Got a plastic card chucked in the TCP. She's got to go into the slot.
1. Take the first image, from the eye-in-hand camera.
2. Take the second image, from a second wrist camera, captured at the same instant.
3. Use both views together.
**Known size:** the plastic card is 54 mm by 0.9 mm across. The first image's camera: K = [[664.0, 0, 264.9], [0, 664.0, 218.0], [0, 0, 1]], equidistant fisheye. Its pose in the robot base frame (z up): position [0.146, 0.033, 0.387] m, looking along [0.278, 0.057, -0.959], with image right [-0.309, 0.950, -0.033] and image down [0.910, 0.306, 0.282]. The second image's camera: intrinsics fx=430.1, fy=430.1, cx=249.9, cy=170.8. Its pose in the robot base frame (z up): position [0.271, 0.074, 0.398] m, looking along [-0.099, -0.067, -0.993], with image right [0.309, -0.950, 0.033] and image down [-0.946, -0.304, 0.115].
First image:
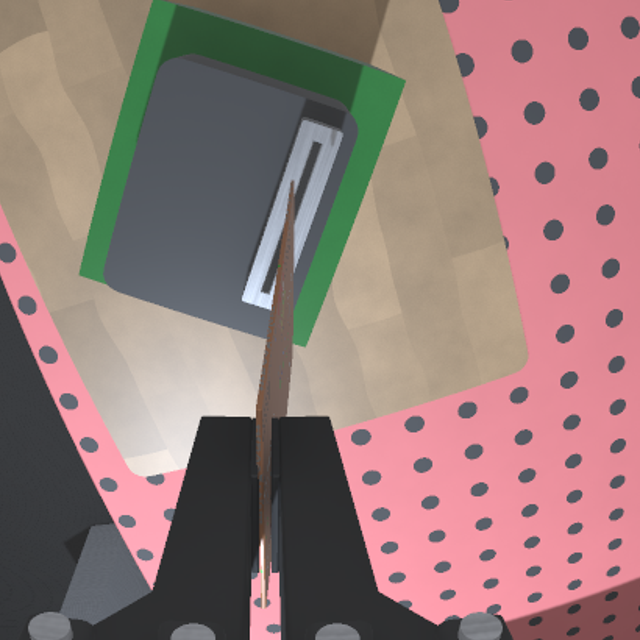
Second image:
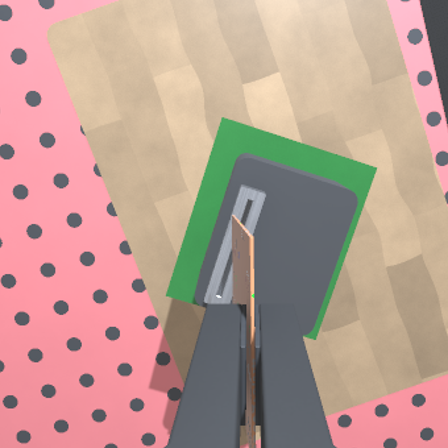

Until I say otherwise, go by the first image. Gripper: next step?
Swing the plastic card's tail end 4° right and 9° to the near side, pivoting on its tip. Roll it 18° clockwise, as seen from its tail end. Move the plastic card 1 mm to the near side. Then slide it straight in.
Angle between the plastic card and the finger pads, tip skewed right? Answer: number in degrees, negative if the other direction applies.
5
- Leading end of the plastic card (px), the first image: [292, 273]
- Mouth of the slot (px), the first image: [290, 220]
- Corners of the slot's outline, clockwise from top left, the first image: [314, 141], [321, 143], [268, 293], [261, 291]
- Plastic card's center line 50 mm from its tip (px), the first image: [278, 392]
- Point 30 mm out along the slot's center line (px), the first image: [291, 249]
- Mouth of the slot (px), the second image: [234, 248]
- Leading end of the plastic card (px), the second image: [233, 277]
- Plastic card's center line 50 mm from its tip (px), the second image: [241, 310]
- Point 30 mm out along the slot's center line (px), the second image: [234, 267]
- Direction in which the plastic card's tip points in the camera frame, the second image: [-0.09, 0.04, 1.00]
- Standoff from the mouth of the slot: 46 mm
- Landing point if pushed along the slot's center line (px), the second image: [234, 246]
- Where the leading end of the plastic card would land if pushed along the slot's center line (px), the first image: [291, 223]
